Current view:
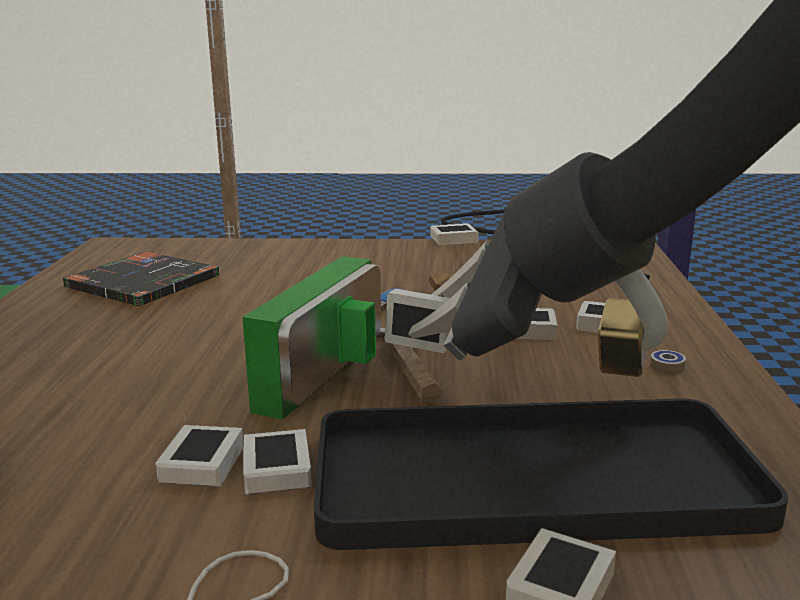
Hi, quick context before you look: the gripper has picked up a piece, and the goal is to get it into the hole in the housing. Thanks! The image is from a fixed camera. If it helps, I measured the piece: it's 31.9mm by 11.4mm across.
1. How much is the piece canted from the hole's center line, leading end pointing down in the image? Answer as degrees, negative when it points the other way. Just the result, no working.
-2

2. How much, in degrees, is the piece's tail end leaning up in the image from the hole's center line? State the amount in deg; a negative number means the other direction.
-2

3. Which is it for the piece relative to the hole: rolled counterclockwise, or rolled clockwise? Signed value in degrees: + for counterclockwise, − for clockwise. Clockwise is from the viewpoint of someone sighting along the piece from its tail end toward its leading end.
-6

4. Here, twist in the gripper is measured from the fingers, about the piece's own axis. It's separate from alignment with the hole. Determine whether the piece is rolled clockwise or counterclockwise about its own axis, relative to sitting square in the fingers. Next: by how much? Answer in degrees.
Clockwise, 28 degrees

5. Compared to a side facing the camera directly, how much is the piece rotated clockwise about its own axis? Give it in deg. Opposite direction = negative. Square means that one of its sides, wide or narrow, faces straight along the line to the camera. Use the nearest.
-17

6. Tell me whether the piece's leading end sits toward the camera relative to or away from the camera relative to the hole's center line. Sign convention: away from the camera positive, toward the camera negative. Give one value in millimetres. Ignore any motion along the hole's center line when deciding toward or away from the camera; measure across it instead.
9
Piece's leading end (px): [388, 315]
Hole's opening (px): [370, 333]
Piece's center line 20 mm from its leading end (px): [418, 320]
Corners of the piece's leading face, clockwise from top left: [387, 294], [392, 291], [389, 335], [384, 339]
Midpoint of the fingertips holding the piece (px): [419, 318]
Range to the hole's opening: 50.3 cm
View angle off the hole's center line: 67 degrees
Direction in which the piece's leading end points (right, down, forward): [-0.93, -0.16, 0.34]
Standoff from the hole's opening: 7 mm
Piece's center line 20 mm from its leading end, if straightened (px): [418, 319]
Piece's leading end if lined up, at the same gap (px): [380, 334]
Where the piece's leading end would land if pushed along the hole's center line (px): [378, 313]
